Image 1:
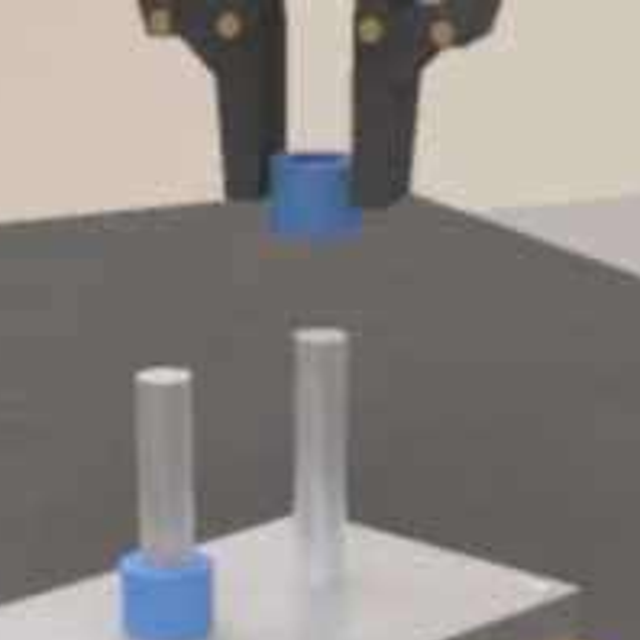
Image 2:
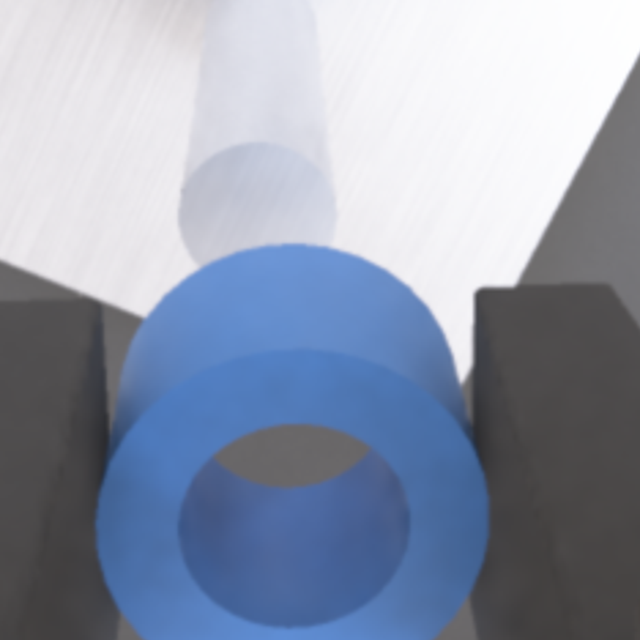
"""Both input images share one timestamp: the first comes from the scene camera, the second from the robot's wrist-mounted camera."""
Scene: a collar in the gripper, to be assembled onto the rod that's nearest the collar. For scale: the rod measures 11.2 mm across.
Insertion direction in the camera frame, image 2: [-0.09, -0.31, 0.95]
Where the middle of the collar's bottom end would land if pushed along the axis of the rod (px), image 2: (286, 258)
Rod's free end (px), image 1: (321, 335)
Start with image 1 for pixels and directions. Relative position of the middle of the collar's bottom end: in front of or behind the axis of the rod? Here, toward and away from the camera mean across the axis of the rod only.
Behind
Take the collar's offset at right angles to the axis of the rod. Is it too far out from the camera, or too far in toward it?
Too far out from the camera, 4 mm.
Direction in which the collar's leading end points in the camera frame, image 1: [0.02, 0.91, 0.42]
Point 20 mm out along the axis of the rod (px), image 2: (255, 336)
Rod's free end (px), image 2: (257, 217)
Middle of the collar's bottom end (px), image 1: (317, 228)
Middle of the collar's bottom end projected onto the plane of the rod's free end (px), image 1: (317, 331)
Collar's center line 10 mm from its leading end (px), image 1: (317, 180)
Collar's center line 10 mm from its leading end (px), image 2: (293, 483)
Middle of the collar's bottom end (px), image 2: (290, 399)
